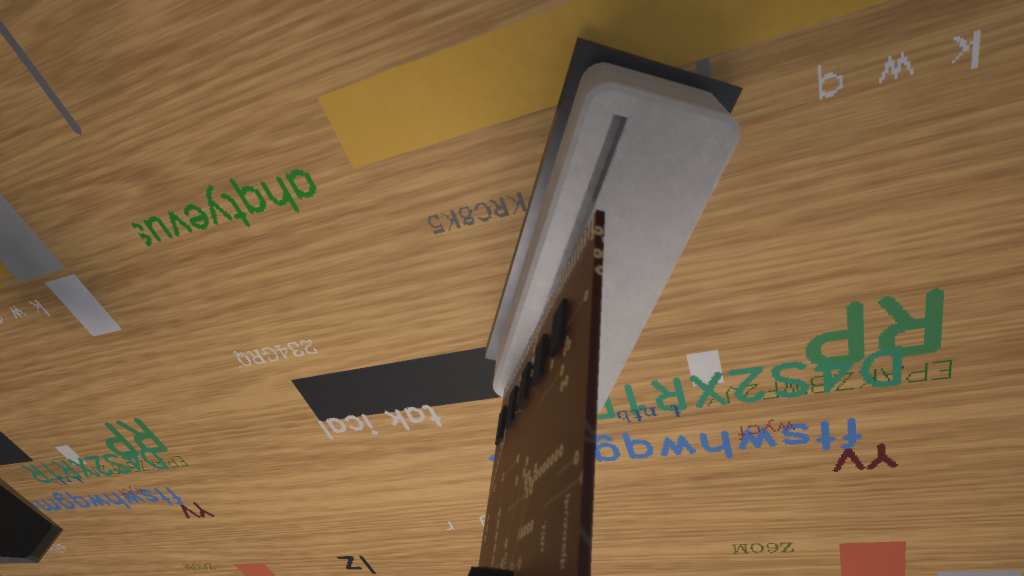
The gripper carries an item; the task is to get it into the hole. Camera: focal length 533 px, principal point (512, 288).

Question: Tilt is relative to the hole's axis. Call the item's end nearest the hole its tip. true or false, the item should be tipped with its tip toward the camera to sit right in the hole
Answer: false

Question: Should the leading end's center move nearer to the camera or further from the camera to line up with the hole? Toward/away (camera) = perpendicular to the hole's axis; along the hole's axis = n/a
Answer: Nearer

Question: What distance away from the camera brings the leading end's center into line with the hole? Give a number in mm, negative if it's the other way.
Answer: -3.8

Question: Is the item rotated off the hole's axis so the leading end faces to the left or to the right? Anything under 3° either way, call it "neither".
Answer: Right

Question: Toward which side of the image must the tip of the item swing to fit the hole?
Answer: Left
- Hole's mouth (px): (562, 275)
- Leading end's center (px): (541, 322)
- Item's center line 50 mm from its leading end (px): (515, 555)
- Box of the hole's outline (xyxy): [516, 117, 626, 386]
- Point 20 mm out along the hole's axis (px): (563, 324)
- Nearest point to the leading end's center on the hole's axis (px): (563, 310)
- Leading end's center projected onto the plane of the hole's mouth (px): (542, 287)
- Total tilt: 21°
